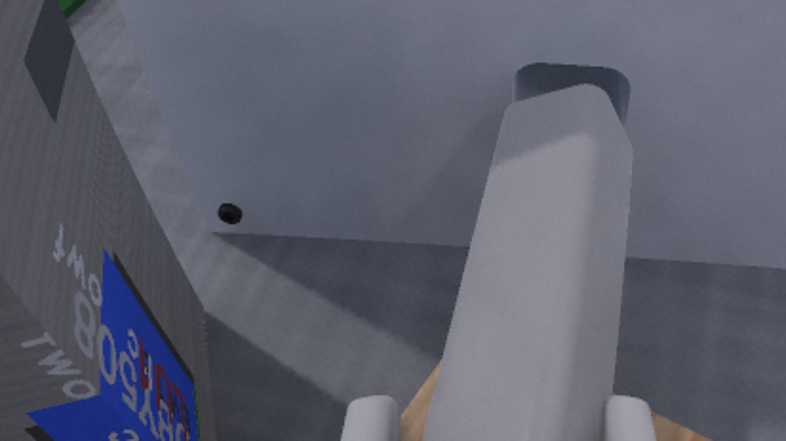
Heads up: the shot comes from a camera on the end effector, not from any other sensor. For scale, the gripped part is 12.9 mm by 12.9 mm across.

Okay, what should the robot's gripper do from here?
Swing the gripped part's back end 5° to the right, pivoting on its tip. Twist it 27° clockwise, as seen from its back end. Shift the gripped part 2 mm away from the viewer. Then push it straight in.
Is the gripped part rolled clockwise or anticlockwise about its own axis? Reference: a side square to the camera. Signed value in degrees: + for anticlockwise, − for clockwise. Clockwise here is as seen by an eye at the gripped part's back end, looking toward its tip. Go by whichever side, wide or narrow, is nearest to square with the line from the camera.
+30
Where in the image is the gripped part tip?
[569, 133]
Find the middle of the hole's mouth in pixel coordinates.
[569, 110]
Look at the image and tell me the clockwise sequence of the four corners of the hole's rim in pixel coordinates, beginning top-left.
[512, 61], [634, 69], [620, 156], [511, 149]
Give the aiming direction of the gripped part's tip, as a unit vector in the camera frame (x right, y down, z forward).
[0.17, -0.79, 0.59]
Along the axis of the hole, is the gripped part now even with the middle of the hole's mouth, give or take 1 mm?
No
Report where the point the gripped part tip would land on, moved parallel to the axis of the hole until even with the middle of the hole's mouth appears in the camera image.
[570, 98]
